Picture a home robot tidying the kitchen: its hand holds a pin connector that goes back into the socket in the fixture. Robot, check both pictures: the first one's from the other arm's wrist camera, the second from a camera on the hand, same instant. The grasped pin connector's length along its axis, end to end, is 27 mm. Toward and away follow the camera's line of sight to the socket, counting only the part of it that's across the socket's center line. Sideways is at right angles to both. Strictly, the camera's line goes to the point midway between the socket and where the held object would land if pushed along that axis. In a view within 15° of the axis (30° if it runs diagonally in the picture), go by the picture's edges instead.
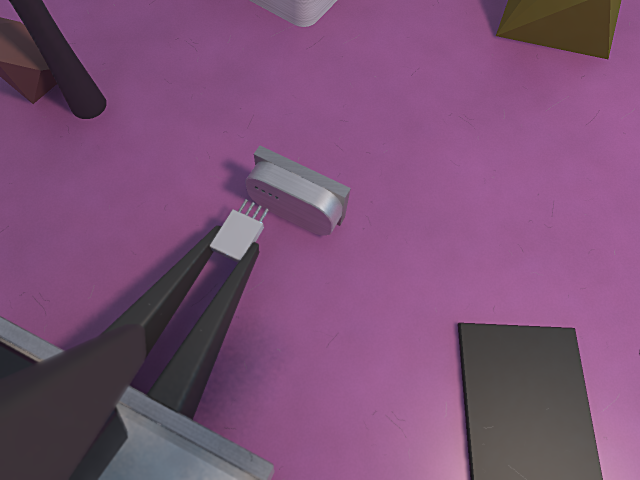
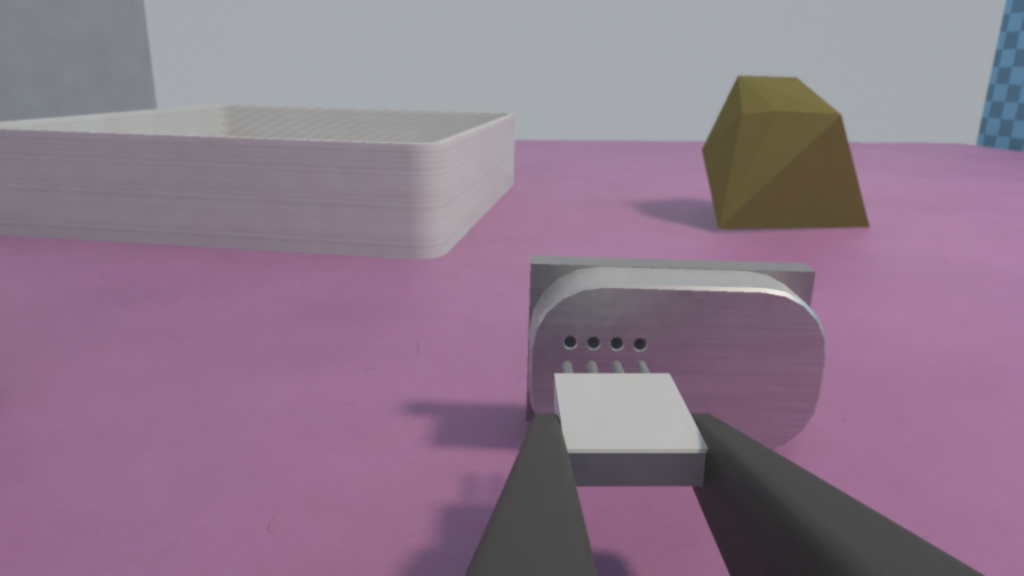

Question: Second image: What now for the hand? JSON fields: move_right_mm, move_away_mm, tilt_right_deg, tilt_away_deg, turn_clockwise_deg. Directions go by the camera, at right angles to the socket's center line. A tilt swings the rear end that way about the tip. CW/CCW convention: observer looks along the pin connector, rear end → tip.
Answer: {"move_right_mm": 0.9, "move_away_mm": -0.3, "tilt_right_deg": -2, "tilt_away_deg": -1, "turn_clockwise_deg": 1}
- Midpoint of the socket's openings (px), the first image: (266, 192)
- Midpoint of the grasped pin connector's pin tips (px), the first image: (256, 204)
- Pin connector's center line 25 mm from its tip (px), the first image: (228, 251)
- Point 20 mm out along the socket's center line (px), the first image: (243, 228)
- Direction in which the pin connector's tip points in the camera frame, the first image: [0.43, -0.82, 0.38]
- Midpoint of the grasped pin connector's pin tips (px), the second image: (603, 365)
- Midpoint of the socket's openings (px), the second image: (605, 343)
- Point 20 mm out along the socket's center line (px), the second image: (620, 402)
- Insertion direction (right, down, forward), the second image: [0.03, -0.29, 0.96]
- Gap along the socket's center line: 7.1 mm
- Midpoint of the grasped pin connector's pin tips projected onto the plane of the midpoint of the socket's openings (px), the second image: (599, 346)
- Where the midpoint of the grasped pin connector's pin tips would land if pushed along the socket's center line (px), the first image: (265, 192)
